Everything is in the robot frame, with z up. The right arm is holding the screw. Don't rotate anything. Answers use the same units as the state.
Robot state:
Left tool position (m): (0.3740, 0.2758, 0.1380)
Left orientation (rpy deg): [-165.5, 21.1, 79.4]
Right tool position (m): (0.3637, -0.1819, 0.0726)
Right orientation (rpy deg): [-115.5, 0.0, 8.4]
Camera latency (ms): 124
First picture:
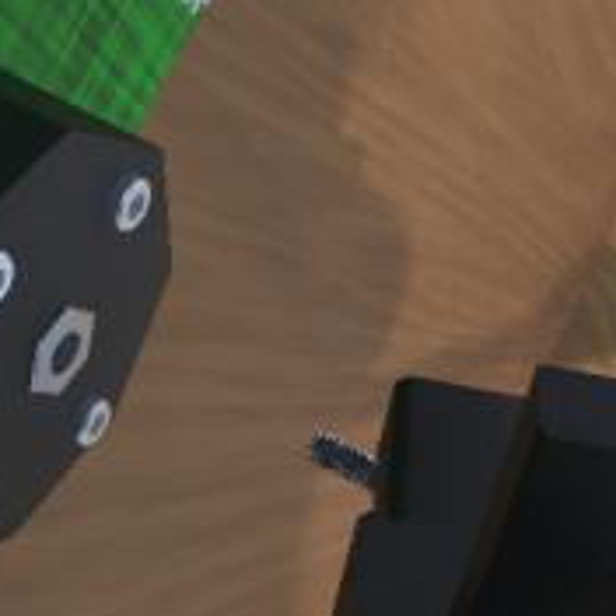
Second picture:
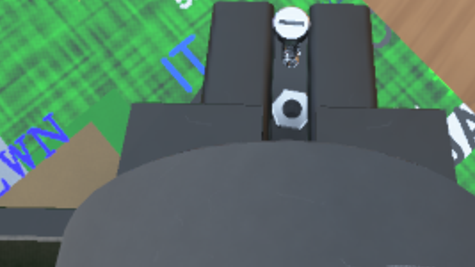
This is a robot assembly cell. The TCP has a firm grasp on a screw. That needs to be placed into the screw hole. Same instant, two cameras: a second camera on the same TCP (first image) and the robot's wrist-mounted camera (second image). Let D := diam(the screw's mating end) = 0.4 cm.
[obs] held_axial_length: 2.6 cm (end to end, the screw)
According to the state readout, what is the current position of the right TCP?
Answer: (0.3637, -0.1819, 0.0726)
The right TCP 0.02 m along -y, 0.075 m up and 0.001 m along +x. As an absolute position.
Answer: (0.3647, -0.2019, 0.1476)
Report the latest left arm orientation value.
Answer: [-165.5, 21.1, 79.4]
